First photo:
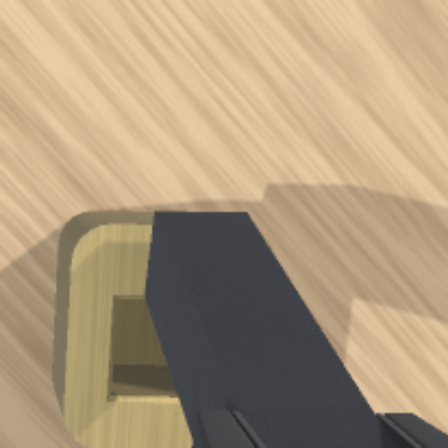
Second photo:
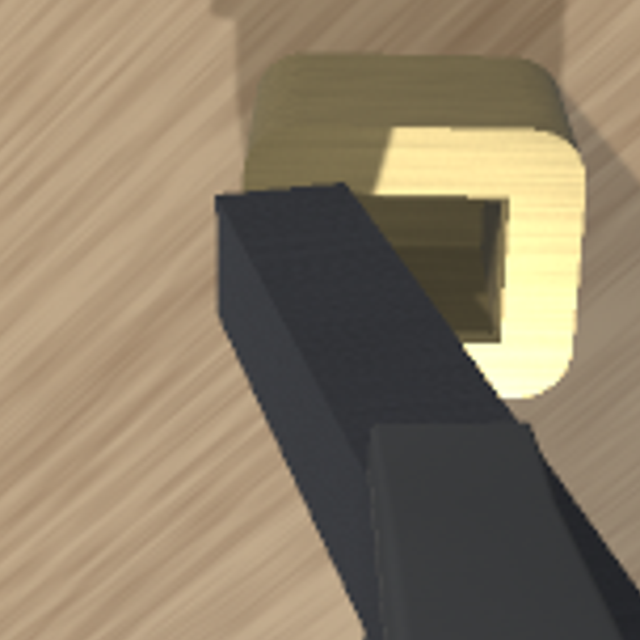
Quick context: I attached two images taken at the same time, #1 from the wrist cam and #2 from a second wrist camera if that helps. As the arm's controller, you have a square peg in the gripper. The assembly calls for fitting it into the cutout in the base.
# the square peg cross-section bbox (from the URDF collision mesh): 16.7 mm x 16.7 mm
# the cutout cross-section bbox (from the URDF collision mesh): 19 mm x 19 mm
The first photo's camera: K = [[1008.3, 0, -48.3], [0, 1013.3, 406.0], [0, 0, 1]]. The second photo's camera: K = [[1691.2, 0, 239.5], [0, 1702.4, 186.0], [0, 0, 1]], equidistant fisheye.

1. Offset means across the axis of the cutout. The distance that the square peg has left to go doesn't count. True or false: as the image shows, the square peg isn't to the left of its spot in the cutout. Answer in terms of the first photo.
True

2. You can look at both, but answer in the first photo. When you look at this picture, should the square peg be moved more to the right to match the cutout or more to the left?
left

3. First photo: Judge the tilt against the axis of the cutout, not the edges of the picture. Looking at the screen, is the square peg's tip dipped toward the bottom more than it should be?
No

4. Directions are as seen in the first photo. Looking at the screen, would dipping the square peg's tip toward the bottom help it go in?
Yes

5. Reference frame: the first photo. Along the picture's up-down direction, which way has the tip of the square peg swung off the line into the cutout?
Upward

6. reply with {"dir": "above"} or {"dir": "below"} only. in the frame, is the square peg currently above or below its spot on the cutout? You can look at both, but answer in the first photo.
{"dir": "above"}
